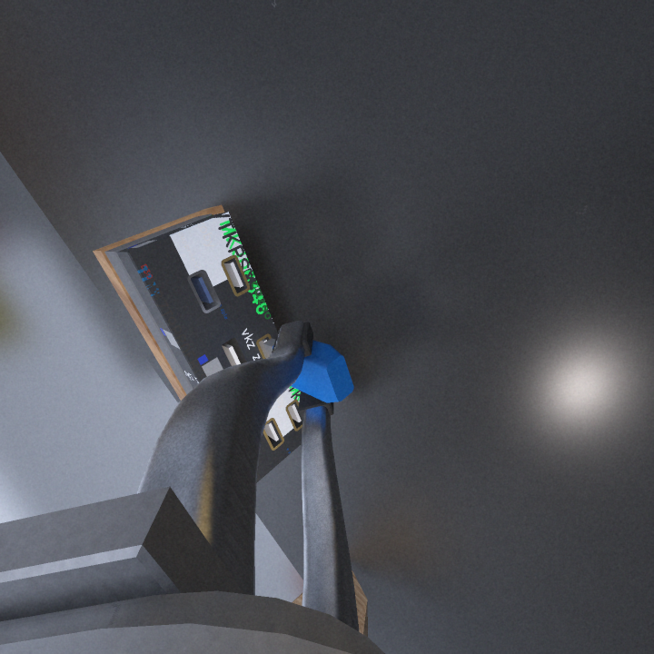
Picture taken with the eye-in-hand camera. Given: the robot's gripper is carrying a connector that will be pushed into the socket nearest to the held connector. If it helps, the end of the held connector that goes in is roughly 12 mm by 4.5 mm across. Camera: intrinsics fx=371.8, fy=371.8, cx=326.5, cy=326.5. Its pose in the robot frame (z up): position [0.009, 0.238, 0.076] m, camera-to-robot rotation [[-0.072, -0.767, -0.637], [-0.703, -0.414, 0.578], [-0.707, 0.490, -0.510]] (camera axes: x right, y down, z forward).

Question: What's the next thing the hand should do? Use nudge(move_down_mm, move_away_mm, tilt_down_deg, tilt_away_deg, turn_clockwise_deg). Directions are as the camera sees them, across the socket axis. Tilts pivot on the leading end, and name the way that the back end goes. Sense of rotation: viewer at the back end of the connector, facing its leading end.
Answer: nudge(0.1, -0.1, 0, 0, 0)

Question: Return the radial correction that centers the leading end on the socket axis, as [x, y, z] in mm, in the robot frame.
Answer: [0.0, 0.0, 0.1]

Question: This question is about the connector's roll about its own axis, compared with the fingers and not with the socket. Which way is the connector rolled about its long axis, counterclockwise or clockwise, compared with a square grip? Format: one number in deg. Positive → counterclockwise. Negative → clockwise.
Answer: 0

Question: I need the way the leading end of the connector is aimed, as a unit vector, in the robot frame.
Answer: [-0.32, 0.95, 0.00]
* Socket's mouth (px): (268, 352)
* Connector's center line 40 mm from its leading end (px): (339, 378)
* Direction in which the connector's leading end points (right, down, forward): [-0.64, -0.15, 0.75]
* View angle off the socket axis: 34°
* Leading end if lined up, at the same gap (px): (272, 353)
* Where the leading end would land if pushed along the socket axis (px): (269, 351)
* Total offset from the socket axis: 0 mm
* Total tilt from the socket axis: 0°
